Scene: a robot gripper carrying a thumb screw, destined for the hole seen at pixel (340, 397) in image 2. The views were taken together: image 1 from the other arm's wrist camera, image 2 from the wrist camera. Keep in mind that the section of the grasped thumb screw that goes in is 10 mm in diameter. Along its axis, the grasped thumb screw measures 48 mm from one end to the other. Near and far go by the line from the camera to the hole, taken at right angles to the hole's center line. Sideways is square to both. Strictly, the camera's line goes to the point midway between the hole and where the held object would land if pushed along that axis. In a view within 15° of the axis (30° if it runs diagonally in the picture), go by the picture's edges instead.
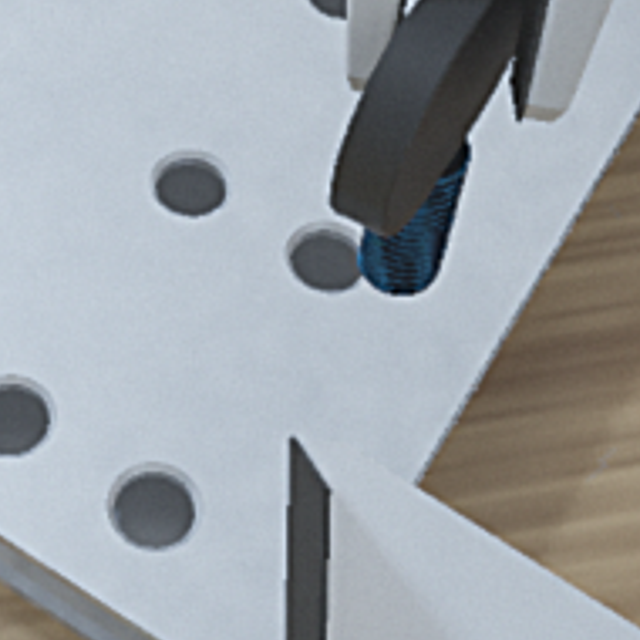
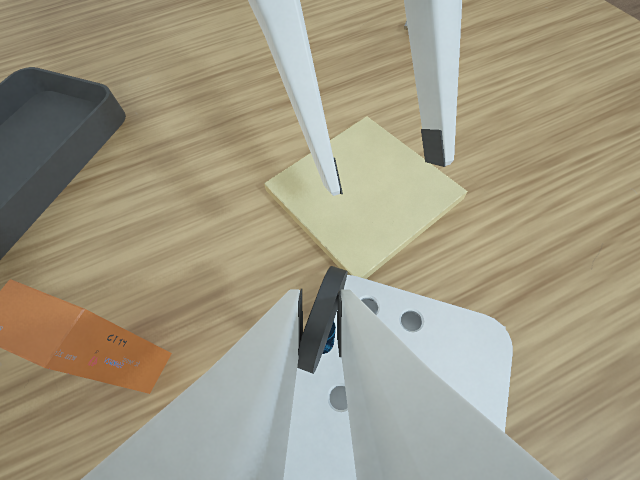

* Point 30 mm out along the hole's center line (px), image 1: [364, 129]
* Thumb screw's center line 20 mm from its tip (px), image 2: [322, 329]
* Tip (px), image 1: [398, 264]
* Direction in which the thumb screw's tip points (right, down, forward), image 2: [0.00, 0.49, 0.87]
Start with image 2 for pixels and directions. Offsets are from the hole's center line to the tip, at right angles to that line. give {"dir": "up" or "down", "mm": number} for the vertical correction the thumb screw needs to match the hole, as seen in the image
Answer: {"dir": "down", "mm": 19}
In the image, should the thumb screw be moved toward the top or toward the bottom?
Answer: Bottom
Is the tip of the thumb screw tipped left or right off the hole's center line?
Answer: Left
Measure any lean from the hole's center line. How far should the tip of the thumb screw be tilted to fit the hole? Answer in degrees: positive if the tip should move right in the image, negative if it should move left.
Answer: +3°
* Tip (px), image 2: [322, 342]
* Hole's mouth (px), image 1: [328, 256]
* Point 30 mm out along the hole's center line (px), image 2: [340, 389]
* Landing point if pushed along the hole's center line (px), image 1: [358, 378]
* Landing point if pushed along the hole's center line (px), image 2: [325, 356]
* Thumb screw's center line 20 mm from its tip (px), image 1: [422, 164]
